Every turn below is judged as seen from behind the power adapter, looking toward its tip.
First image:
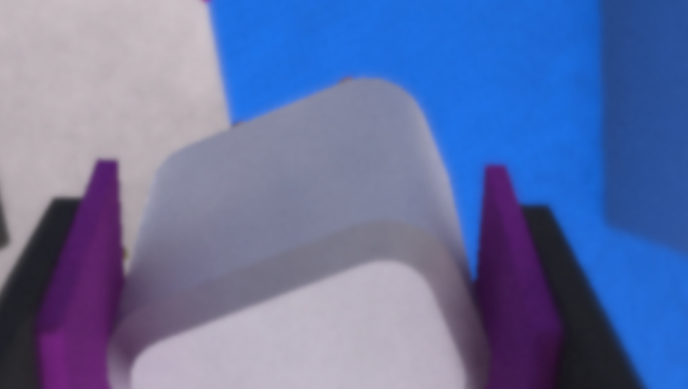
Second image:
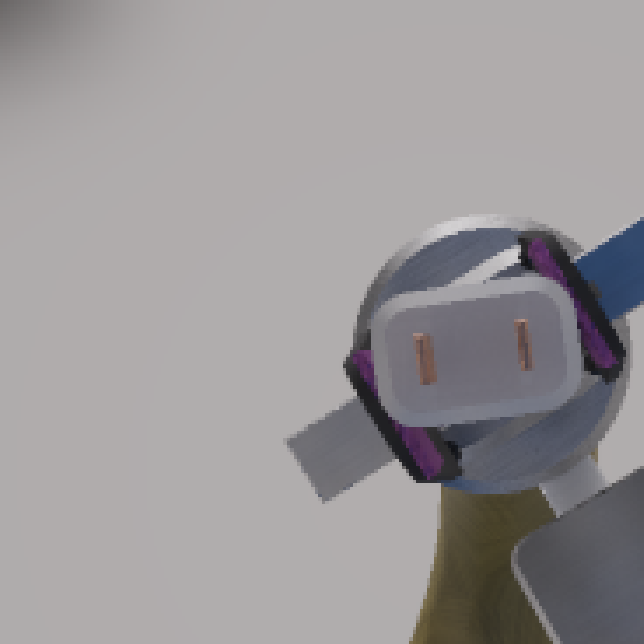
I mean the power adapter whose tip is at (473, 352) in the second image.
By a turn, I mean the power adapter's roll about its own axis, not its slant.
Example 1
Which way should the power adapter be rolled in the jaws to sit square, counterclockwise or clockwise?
clockwise
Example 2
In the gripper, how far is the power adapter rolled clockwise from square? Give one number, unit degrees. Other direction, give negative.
-24
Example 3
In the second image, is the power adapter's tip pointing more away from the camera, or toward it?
toward
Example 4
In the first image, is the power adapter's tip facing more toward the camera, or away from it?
away
